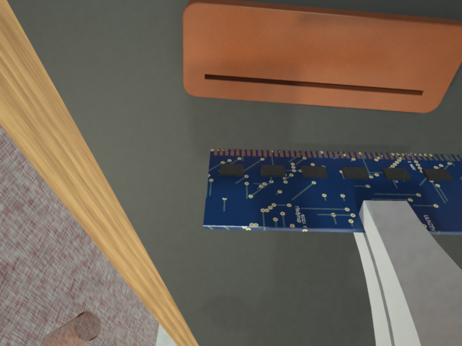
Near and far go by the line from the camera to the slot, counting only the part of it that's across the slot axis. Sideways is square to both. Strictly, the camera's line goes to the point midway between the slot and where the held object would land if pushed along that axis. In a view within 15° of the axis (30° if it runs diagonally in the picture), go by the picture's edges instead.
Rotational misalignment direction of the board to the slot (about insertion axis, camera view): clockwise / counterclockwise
counterclockwise
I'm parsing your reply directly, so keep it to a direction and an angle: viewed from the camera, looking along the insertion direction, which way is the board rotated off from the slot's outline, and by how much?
counterclockwise 4°
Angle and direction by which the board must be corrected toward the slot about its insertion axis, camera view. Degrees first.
4° clockwise
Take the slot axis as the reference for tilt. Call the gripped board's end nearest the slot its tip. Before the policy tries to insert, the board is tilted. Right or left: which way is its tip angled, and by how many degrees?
Right, 2 degrees
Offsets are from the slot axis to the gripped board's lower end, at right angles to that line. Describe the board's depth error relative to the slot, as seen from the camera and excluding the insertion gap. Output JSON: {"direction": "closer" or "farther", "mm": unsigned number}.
{"direction": "farther", "mm": 8.8}
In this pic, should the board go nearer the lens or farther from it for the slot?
Nearer
